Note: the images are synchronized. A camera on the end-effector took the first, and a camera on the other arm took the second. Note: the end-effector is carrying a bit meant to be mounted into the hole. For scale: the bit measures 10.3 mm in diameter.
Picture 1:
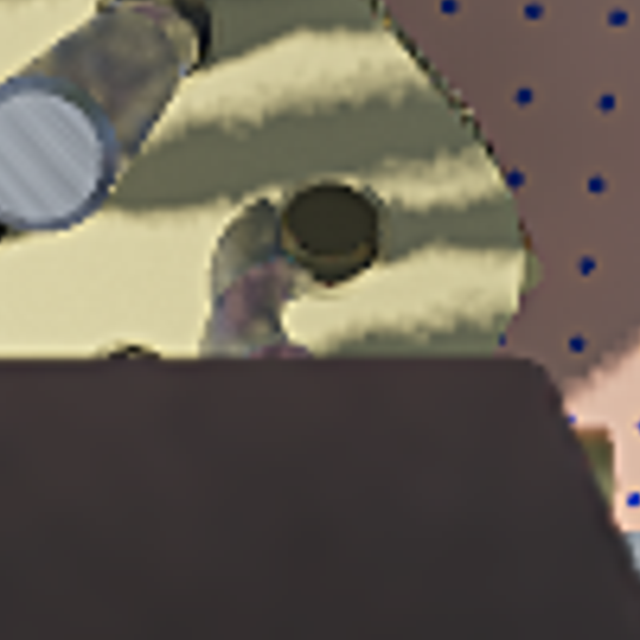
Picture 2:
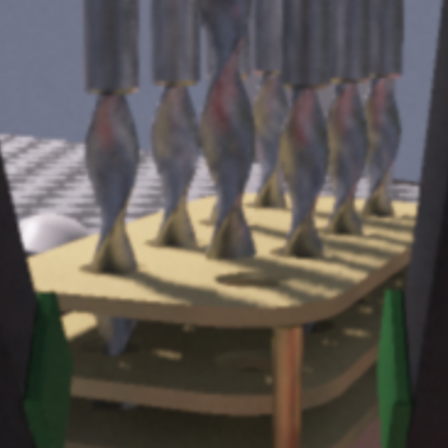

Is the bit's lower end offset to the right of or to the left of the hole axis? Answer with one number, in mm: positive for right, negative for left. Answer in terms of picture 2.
-3.7

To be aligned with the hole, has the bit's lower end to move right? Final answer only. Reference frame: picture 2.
Yes

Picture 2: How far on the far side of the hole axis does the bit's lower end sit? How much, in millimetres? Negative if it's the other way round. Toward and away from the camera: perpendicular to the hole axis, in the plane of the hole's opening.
6.2

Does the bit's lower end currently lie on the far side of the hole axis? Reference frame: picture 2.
Yes

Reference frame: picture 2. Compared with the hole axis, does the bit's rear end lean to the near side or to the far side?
Near side

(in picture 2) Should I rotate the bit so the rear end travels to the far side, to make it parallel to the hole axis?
Yes

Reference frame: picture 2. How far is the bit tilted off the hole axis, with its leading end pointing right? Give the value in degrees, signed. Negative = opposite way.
2

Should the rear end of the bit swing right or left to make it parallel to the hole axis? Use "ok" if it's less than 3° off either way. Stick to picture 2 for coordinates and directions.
ok
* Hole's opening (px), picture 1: (329, 237)
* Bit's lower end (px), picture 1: (261, 245)
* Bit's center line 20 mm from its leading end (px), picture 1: (259, 299)
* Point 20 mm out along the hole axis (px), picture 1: (327, 277)
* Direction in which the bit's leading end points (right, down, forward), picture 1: [0.02, -0.39, 0.92]
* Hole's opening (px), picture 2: (251, 279)
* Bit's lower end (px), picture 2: (231, 256)
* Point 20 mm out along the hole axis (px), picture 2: (252, 169)
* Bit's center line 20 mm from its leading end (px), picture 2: (228, 149)
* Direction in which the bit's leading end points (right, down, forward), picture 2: [0.02, 0.94, 0.35]
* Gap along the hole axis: 3.0 mm
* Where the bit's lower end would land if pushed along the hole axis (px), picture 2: (231, 272)
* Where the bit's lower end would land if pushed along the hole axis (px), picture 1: (262, 240)
